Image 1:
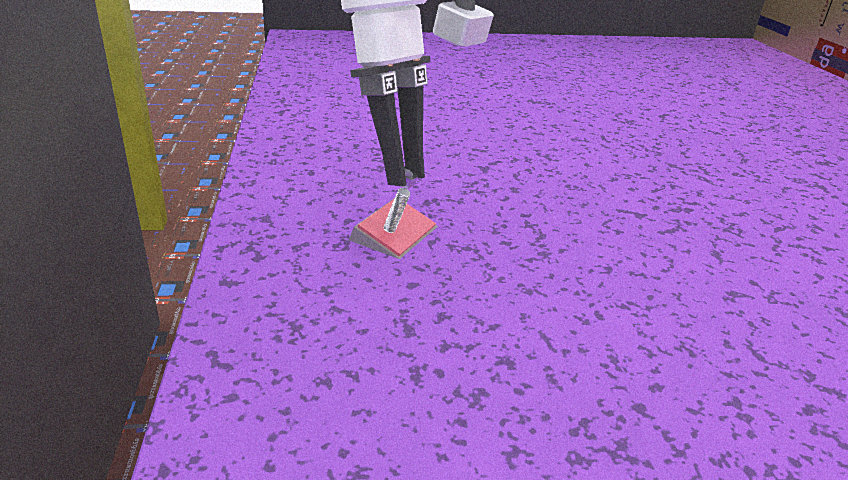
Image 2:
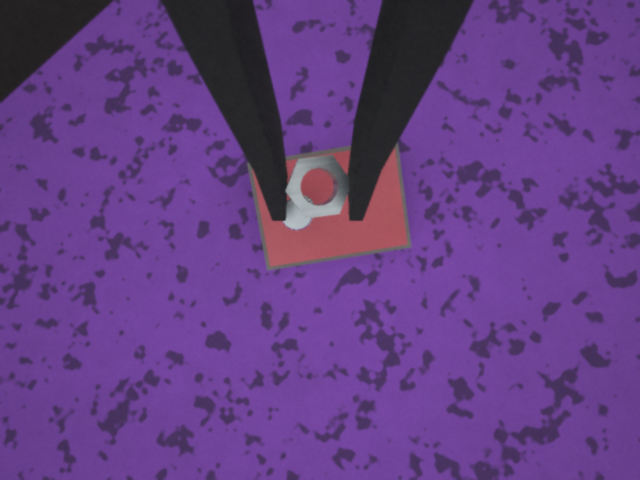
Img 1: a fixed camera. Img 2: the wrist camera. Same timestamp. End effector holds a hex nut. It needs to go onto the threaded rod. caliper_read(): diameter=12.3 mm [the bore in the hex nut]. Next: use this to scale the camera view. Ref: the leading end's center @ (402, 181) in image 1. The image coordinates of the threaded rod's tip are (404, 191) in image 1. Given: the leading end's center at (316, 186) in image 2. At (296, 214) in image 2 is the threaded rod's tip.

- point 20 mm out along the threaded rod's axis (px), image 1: (411, 174)
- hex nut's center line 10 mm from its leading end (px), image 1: (406, 172)
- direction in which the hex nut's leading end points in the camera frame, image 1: [-0.38, 0.75, 0.54]
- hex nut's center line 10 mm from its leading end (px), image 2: (319, 186)
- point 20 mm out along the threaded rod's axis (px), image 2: (292, 218)
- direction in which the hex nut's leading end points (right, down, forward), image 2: [-0.11, -0.15, 0.98]
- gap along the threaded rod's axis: 2.0 mm
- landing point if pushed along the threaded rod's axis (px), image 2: (316, 186)
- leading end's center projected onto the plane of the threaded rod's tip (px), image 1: (401, 183)
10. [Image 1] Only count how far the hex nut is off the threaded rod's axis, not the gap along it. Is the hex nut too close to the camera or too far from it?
Too far
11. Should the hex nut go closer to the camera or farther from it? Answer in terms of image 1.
Closer
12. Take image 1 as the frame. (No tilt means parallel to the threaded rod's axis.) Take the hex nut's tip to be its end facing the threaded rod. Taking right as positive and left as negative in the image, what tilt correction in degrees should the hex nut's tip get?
3°
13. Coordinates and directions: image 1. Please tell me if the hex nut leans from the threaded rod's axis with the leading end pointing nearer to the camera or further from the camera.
nearer
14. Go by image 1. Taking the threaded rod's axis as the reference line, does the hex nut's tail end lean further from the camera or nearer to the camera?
further
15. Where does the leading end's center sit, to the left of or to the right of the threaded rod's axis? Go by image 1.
left
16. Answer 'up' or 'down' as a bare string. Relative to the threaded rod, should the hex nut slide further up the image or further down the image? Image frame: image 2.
down
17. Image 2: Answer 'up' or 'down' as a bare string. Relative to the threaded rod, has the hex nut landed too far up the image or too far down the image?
up
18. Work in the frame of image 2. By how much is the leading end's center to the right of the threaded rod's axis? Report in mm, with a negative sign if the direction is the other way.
7.1
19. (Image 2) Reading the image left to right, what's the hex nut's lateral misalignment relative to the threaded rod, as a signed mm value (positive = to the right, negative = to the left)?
+7.1 mm
